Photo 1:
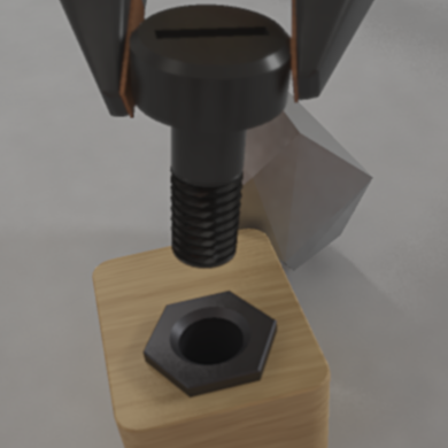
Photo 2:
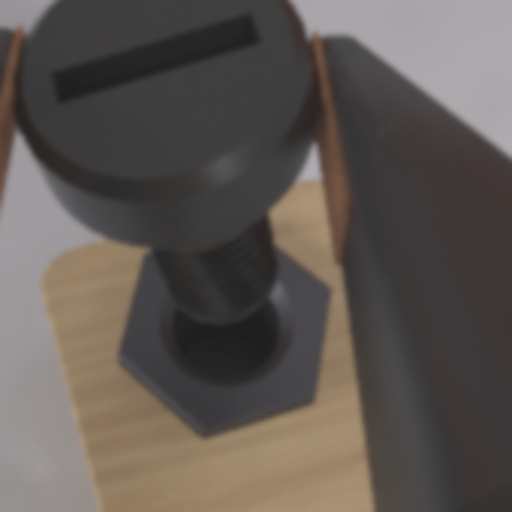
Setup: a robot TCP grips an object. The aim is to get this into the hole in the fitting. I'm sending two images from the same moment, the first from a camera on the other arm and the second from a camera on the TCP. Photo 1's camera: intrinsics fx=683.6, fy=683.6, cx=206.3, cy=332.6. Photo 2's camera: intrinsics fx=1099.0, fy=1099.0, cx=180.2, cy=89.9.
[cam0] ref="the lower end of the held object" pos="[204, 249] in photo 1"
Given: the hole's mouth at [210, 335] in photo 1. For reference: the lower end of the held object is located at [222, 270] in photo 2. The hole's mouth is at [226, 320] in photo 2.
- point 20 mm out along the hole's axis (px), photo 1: [201, 277]
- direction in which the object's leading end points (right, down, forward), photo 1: [-0.03, 0.70, 0.72]
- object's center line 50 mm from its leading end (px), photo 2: [156, 60]
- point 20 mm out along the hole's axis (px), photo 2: [228, 265]
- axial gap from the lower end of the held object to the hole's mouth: 25.6 mm
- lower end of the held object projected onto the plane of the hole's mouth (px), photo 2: [220, 342]
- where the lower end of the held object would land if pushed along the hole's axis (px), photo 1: [214, 325]
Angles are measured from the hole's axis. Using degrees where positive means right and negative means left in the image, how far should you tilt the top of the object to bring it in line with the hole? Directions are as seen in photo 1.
-7.9°
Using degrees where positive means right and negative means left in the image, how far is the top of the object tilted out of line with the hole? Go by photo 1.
7.9°
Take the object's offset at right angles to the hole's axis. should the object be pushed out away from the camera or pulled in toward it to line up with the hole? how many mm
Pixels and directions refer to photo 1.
pulled in toward the camera, 3.3 mm
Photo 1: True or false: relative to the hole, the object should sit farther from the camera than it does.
False
